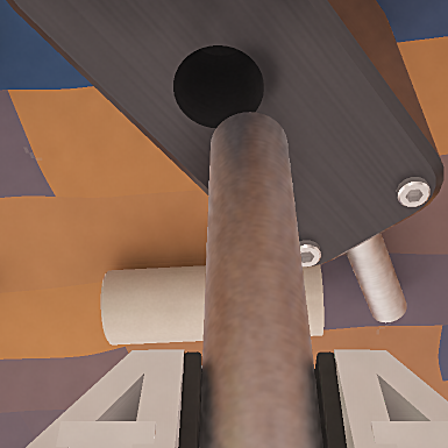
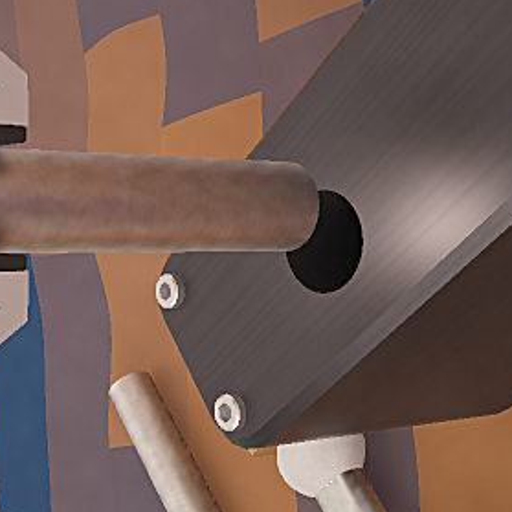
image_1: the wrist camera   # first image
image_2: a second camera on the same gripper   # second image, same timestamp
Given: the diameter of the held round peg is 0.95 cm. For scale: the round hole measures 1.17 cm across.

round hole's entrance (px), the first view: (218, 88)
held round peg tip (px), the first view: (249, 146)
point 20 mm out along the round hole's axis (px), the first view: (216, 181)
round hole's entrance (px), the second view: (322, 241)
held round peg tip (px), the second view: (286, 206)
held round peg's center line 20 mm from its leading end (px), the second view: (132, 203)
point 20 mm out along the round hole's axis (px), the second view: (185, 242)
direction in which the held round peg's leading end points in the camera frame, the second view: [0.86, -0.01, 0.50]
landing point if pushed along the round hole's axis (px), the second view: (343, 207)
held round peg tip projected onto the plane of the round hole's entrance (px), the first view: (247, 110)

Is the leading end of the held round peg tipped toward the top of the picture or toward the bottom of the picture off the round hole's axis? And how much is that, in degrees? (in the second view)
0°

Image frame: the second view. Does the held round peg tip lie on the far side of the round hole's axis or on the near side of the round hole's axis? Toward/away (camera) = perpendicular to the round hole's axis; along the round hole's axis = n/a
near side

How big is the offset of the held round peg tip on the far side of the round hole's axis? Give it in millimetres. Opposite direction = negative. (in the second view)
-3

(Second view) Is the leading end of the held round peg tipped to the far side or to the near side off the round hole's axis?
near side

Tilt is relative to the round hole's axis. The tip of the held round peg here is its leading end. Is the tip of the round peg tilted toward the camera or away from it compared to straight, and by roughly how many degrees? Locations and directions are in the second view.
Toward the camera, 2°
